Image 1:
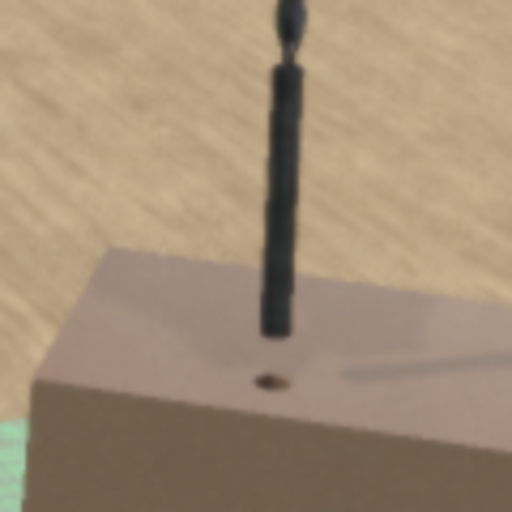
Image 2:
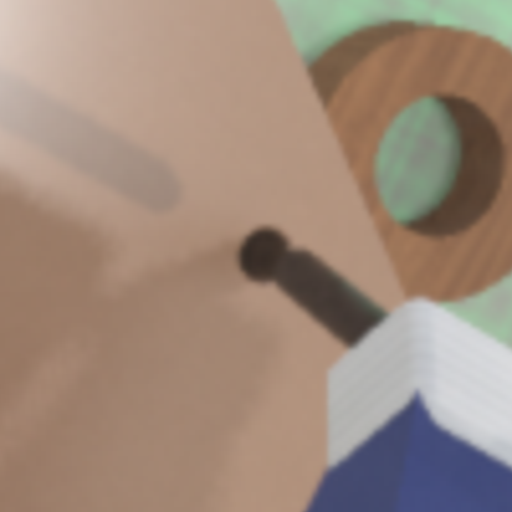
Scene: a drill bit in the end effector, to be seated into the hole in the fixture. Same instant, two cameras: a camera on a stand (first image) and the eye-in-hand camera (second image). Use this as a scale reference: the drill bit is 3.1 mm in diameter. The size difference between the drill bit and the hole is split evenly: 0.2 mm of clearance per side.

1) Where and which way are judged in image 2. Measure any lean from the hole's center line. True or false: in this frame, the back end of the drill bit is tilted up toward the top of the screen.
False
